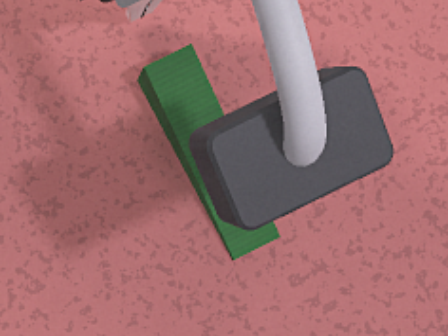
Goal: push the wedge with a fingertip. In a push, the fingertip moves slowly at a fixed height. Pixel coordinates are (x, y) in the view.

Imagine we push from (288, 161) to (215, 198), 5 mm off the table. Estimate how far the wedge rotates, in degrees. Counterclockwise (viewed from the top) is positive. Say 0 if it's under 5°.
-27
